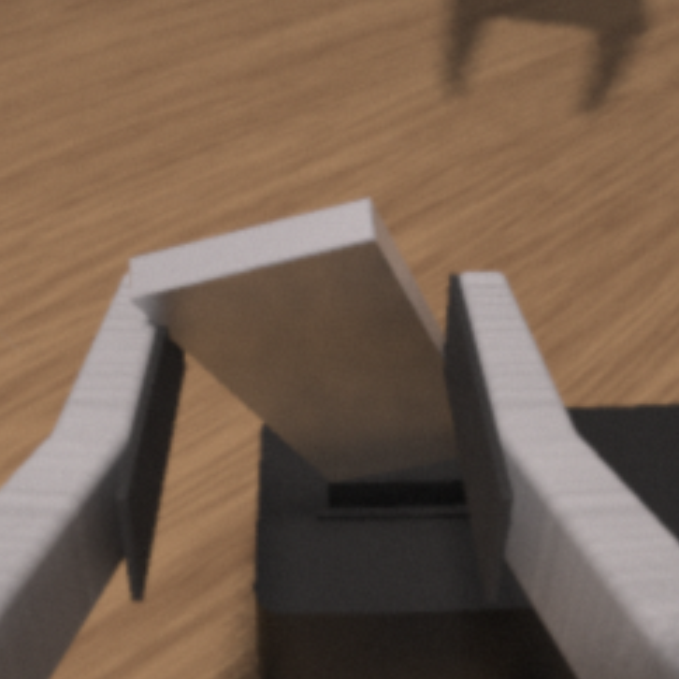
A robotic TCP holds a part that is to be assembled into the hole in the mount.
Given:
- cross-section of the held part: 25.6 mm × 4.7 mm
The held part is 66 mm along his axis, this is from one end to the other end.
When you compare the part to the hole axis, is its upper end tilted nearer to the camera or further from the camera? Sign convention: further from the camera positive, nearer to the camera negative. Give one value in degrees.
-30
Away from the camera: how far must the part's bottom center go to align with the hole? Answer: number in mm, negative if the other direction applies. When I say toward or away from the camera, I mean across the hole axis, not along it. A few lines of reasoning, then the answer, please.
Bottom at [410, 452], hole at [404, 494]
Gap along the axis ≈ 24.4 mm
Pushed straight in, it lands at [401, 556]
Its miss has a component of 62.2 px nearer to the camera
Scale that way ≈ 4.23 px/mm
Offset = 62.2 / 4.23 = 14.7 mm
So: +14.7
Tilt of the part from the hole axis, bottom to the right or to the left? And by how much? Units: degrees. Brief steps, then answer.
Bottom at [410, 452]
50 mm back along its center line: [300, 317]
If it were straight, that would be at [432, 158]
The difference has a component of 113.0 px to the left
At about 8.58 px/mm, that's 113.0 / 8.58 = 13.2 mm
Its upper end leans asin(13.2 / 50) = 15° that way, so its bottom points to the right
So: Right, 15°
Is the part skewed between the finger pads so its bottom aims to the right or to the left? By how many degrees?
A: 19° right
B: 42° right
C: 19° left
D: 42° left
A
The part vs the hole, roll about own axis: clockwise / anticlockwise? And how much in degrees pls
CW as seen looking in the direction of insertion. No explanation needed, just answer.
0°
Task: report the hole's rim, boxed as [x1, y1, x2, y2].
[327, 479, 481, 508]
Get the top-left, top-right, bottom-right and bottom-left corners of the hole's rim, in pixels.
[327, 482], [477, 479], [481, 504], [328, 508]
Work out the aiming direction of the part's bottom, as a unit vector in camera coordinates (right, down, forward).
[0.32, 0.47, 0.82]
